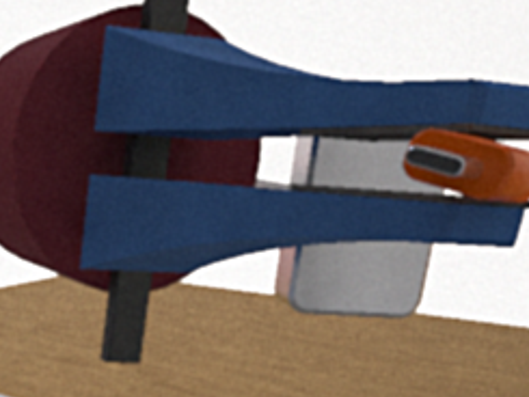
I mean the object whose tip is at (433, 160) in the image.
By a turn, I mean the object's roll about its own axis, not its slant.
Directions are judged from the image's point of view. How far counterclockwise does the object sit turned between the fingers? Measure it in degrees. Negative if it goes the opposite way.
-11.8
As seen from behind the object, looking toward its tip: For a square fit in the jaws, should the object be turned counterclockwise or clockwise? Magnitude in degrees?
clockwise, 11.8 deg
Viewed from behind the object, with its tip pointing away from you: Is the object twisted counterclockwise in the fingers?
yes
